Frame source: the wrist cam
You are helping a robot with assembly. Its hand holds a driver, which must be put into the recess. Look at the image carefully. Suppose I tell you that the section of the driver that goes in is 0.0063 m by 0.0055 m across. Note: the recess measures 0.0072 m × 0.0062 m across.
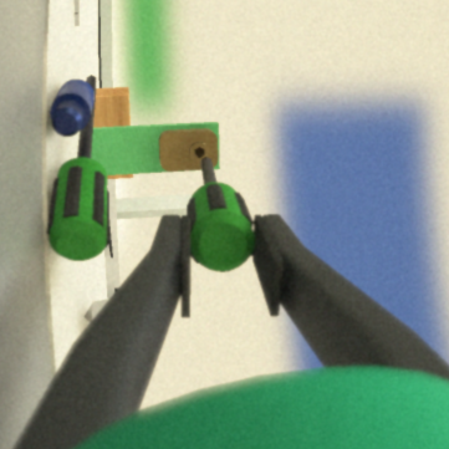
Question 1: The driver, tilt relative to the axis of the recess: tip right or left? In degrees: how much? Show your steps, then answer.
Tip at x=206, y=161
50 mm back along its center line: x=210, y=184
If it were straight, that would be at x=221, y=184
The difference has a component of 11.0 px left
At about 2.16 px/mm, that's 11.0 / 2.16 = 5.1 mm
Its tail end leans asin(5.1 / 50) = 6° that way, so its tip points right
Answer: Right, 6 degrees

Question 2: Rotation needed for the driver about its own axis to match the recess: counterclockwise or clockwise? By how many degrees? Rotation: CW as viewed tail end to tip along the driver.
Unclear from this view: somewhere between 23 degrees clockwise and 6 degrees counterclockwise. I'd look again from closer, or from another side.
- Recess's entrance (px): x=199, y=152

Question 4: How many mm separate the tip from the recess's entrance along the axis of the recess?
Can't tell exactly when looking along the axis: probably 23 to 54 mm. A side view would help.
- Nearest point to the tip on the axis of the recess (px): x=206, y=161
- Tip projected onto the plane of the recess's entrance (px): x=199, y=152
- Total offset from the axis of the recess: 0.0 mm
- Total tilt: 6 degrees
